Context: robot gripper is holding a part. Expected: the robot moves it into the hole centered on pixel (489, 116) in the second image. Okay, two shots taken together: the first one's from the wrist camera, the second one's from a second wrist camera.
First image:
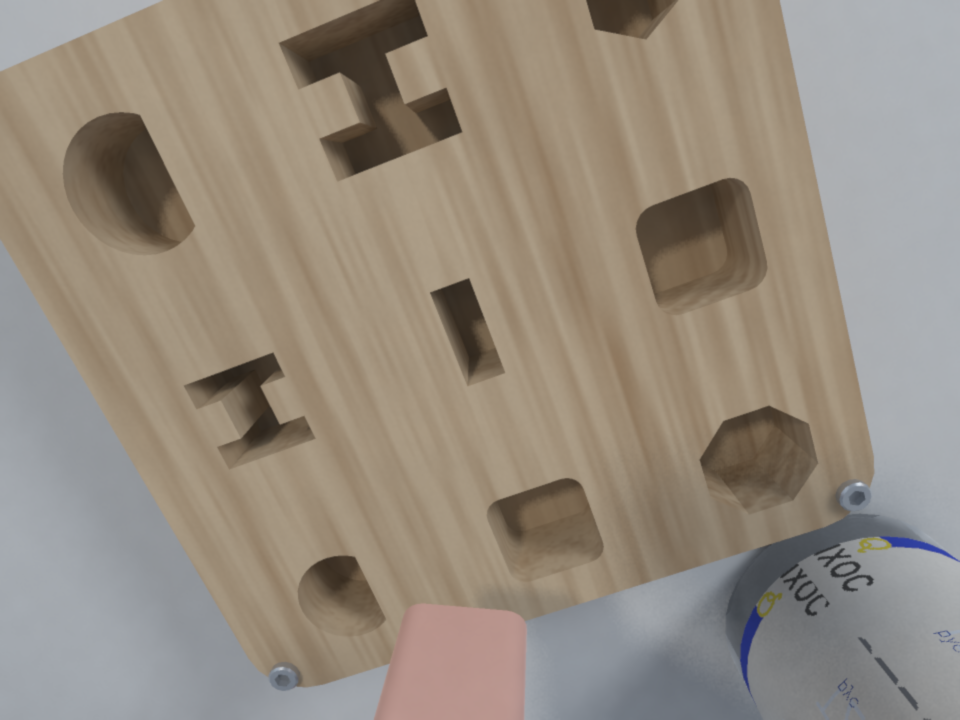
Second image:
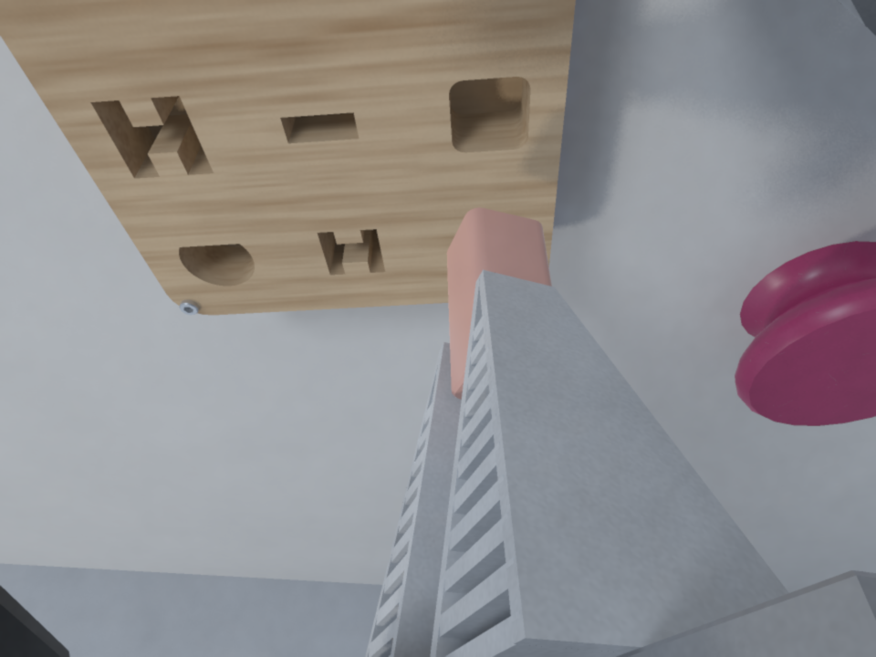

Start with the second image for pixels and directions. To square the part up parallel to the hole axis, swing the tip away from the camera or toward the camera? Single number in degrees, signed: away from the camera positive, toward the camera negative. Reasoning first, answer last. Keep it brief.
Tip at (493, 239)
10 mm back along its center line: (496, 271)
If it were straight, that would be at (496, 268)
The difference has a component of 3.1 px away from the camera
At about 3.07 px/mm, that's 3.1 / 3.07 = 1.0 mm
Its rear end leans asin(1.0 / 10) = 6° that way, so its tip points toward the camera
Answer: 6
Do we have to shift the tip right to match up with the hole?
yes
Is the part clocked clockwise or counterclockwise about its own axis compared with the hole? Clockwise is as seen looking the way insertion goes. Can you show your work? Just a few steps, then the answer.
Across its tip, its midline runs from (458, 231) to (526, 246)
Matched to the hole, that would run from (456, 241) to (530, 237)
So it's rolled about 22° clockwise
Answer: clockwise
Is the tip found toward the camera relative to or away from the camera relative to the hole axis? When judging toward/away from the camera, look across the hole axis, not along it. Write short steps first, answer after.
The second image: tip at (493, 239), hole at (489, 116)
The first image: tip at (464, 653), hole at (545, 531)
Let g be the gap along the axis, d the offset away from the second image's camera, and s the offset to the right in the second image
s ≈ -2.2 mm
In the second image it looks 27.8 mm out along the axis: 0.51 g + 0.86 d + 0.01 s = 27.8
In the first image it looks -16.2 mm across the axis (right is positive): -0.97 d + 0.24 s = -16.2
Solving: g = 27.3 mm, d = 16.2 mm
Answer: away
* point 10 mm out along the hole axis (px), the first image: (551, 561)
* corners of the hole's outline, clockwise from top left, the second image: (447, 81), (531, 75), (527, 148), (452, 153)
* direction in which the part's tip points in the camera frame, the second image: [-0.02, -0.83, 0.55]
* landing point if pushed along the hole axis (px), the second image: (487, 171)
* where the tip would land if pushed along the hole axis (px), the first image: (467, 553)
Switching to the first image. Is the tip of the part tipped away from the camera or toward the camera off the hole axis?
toward
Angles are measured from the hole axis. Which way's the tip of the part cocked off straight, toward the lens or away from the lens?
Toward
